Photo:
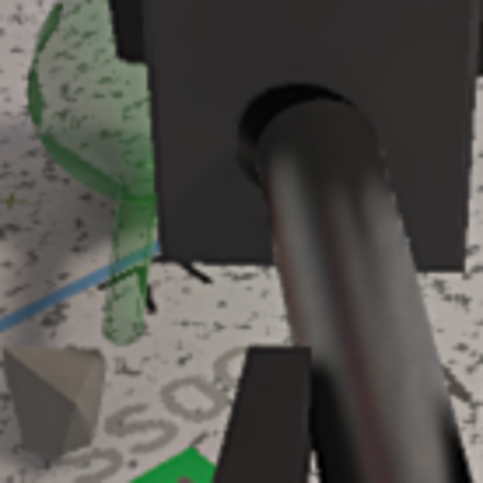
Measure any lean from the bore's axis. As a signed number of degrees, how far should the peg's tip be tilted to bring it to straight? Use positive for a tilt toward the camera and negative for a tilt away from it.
-2°
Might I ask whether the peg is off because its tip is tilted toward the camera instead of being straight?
Yes
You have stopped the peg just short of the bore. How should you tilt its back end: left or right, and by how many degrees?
Left, 11°
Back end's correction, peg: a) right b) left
b
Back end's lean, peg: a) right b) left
a
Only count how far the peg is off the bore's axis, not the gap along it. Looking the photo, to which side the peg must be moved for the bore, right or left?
Left
